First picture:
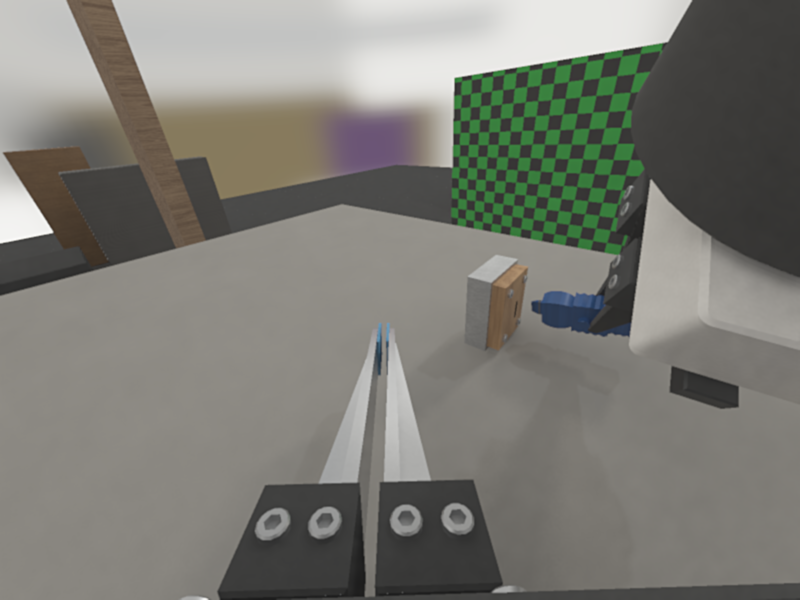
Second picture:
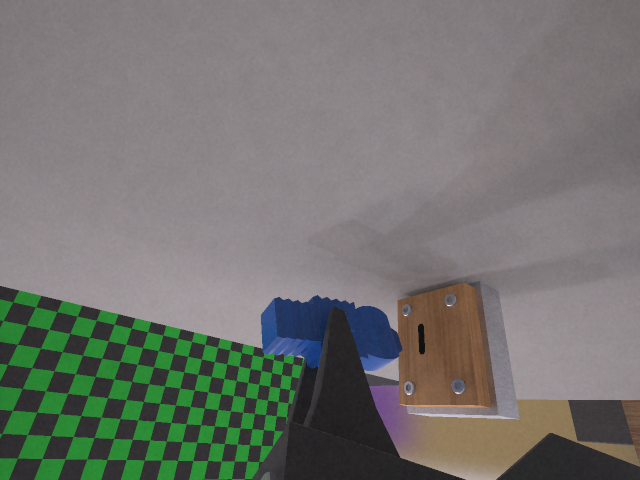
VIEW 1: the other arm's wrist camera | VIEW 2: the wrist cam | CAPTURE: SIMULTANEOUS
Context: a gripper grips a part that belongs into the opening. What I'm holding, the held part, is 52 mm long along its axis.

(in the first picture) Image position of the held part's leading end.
(531, 306)
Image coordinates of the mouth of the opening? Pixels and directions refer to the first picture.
(515, 309)
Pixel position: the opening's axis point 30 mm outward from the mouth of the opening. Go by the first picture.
(572, 325)
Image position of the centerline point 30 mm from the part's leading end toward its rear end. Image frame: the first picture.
(592, 315)
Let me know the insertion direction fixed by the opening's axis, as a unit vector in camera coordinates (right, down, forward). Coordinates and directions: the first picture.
[-0.77, -0.27, 0.57]
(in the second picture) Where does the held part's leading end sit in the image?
(398, 341)
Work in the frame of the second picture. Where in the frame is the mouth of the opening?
(421, 338)
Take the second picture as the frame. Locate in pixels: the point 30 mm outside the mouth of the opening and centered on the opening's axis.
(363, 319)
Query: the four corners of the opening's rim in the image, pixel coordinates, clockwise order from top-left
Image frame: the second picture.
(417, 324), (423, 323), (425, 354), (419, 354)
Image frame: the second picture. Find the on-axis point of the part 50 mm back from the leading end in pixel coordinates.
(275, 325)
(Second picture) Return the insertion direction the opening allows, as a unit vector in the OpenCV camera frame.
[0.77, 0.35, 0.53]
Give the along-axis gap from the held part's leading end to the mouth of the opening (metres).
0.0069 m
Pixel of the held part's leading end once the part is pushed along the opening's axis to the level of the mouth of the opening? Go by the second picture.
(410, 344)
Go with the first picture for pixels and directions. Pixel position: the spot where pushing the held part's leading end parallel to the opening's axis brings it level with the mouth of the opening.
(519, 302)
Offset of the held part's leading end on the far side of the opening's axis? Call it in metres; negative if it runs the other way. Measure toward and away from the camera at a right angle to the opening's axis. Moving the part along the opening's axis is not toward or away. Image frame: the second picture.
0.0042
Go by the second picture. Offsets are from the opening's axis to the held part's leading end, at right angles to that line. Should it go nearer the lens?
Yes
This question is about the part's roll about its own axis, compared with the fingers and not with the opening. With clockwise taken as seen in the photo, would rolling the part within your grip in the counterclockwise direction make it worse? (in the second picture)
No
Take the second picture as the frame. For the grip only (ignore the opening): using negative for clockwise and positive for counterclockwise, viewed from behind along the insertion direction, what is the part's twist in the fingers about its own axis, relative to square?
-17°
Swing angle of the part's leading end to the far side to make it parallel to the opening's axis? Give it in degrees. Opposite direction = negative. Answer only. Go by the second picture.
4
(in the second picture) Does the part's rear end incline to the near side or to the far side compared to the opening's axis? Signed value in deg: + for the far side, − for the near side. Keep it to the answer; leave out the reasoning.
4
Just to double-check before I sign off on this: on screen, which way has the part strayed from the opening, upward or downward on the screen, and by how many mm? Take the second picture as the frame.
Downward, 3.4 mm
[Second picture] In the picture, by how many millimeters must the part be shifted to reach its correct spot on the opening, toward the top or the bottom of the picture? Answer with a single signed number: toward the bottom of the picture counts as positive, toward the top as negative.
-3.4 mm
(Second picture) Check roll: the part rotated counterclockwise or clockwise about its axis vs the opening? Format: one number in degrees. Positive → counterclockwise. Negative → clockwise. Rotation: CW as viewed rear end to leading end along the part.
18
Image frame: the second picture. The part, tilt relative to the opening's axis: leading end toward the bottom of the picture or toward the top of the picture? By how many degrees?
up, 7 degrees
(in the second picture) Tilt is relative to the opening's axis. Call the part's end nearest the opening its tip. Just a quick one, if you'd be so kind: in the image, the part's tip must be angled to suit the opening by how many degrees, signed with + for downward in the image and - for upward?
+7°
